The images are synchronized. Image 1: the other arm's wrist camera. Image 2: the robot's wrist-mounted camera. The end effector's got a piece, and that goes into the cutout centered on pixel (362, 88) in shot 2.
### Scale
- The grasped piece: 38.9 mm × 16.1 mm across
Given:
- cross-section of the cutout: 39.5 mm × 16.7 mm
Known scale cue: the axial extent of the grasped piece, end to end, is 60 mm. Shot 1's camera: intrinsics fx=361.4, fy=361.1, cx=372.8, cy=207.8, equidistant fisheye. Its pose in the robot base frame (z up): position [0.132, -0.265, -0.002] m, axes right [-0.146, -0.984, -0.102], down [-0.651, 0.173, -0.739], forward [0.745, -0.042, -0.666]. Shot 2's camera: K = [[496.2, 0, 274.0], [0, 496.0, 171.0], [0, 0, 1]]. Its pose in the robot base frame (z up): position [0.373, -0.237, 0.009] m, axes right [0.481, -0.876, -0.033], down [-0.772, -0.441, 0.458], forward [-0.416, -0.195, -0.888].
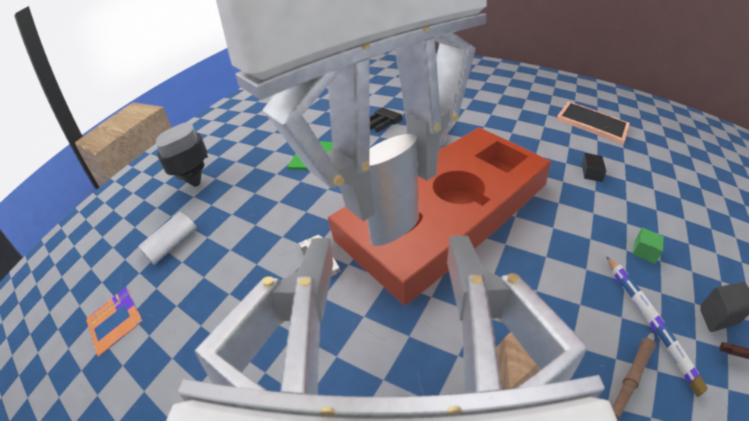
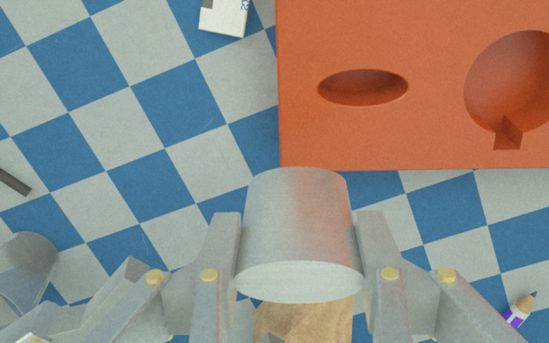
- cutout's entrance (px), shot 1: (403, 225)
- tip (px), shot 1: (395, 228)
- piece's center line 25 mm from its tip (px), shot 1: (392, 198)
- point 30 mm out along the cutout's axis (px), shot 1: (401, 195)
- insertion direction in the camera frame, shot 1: [0.10, 0.74, 0.67]
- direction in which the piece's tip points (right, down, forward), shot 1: [0.10, 0.74, 0.67]
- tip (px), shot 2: (297, 184)
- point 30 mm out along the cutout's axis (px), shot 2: (372, 112)
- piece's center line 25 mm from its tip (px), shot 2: (297, 218)
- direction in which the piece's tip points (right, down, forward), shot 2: [0.03, -0.46, 0.89]
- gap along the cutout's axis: 36.8 mm
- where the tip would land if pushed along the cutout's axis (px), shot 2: (296, 146)
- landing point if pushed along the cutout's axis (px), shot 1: (398, 264)

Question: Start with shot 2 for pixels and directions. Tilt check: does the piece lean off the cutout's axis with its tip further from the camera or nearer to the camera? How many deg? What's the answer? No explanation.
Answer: 0.0 deg

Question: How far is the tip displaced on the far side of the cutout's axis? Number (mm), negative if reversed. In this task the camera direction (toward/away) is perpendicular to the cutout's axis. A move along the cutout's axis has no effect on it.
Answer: 21.4

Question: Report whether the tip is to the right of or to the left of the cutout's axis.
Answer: left

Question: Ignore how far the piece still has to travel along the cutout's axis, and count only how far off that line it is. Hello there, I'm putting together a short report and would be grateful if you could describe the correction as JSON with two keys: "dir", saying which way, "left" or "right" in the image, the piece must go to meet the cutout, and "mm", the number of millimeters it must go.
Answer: {"dir": "right", "mm": 33.7}
